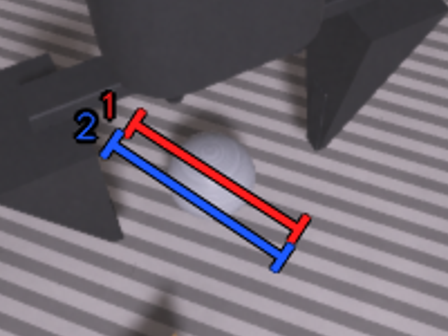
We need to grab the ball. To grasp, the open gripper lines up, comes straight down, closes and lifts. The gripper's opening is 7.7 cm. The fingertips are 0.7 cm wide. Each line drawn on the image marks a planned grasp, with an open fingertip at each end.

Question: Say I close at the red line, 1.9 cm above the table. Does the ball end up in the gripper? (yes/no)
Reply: yes
